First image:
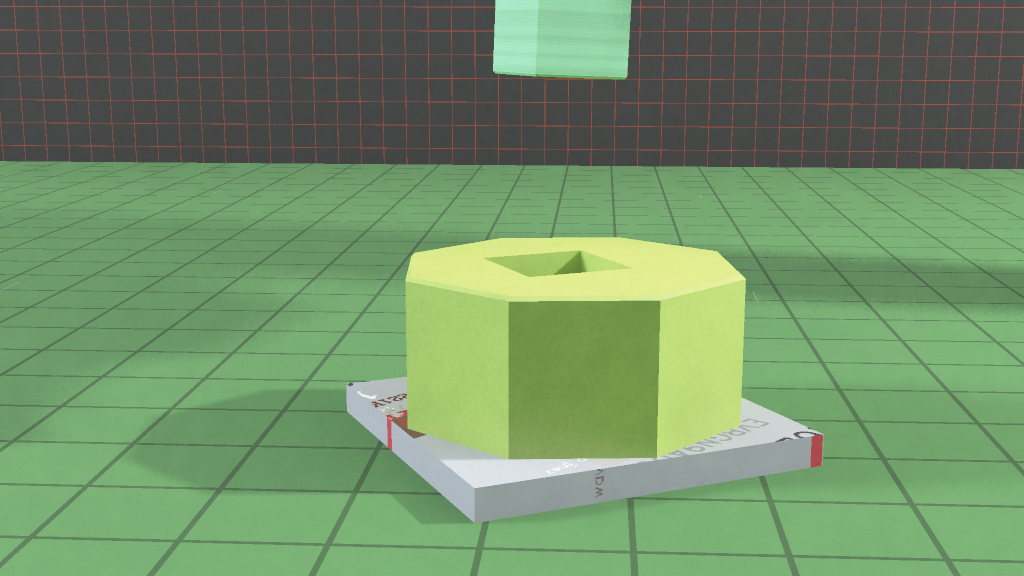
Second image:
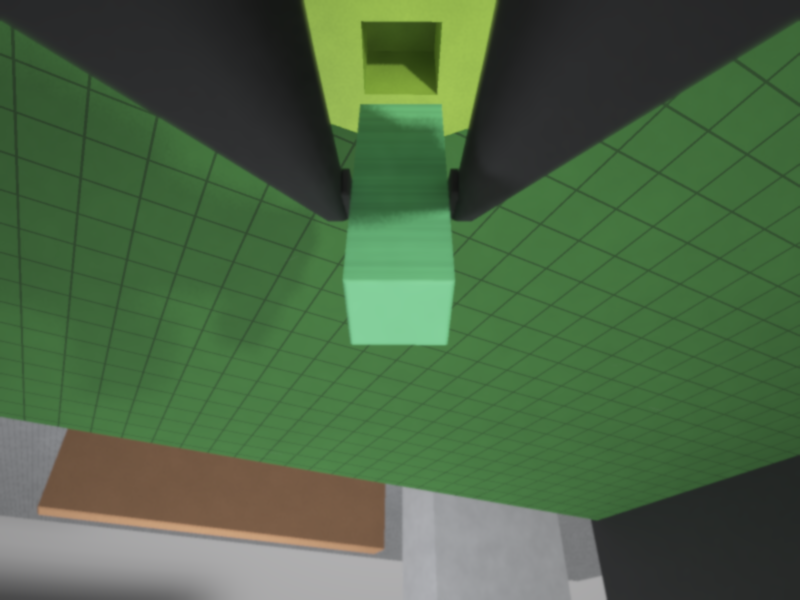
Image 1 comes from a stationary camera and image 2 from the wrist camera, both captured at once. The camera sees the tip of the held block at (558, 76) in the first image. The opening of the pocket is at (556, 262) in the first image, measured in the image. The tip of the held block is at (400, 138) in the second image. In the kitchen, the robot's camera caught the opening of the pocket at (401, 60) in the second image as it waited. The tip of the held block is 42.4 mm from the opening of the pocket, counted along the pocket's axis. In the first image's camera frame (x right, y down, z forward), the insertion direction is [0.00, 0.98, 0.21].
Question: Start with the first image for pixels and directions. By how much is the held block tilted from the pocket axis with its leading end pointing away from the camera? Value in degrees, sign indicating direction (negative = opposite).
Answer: -2
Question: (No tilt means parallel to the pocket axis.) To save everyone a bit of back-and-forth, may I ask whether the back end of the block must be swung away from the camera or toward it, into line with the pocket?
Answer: Toward
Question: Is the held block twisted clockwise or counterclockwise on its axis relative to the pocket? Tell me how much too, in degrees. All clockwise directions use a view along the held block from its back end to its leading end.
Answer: 0 degrees
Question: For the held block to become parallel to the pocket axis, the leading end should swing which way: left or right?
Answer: Right
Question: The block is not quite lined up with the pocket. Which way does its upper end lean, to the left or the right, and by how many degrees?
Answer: To the right, 2°
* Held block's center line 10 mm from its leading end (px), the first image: (560, 31)
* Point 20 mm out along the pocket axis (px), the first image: (557, 176)
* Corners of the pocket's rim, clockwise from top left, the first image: (482, 257), (580, 250), (633, 268), (529, 277)
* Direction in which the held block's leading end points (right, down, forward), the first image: [-0.04, 0.98, 0.18]
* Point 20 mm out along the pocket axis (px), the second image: (401, 94)
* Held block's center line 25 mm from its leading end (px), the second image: (400, 194)
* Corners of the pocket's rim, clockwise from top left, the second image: (360, 21), (442, 21), (437, 94), (364, 94)
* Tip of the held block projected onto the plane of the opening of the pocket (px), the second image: (400, 59)
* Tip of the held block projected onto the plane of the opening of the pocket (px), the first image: (557, 262)
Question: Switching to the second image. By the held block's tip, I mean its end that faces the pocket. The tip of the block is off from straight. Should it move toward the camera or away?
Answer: toward
